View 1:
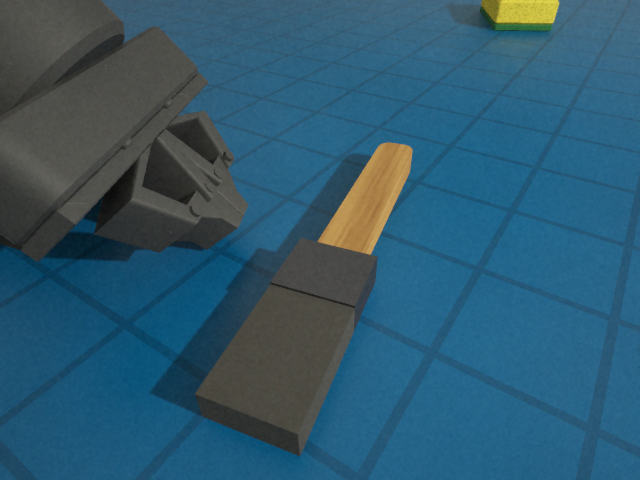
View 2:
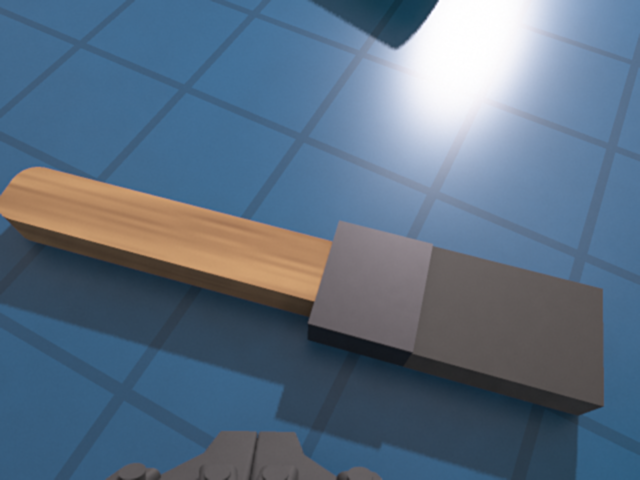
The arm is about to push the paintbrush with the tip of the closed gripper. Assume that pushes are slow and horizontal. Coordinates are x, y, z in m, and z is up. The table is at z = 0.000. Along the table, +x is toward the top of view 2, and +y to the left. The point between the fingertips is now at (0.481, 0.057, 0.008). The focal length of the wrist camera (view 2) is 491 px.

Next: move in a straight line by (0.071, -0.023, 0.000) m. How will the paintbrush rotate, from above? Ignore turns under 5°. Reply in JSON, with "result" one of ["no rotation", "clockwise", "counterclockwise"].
{"result": "counterclockwise"}
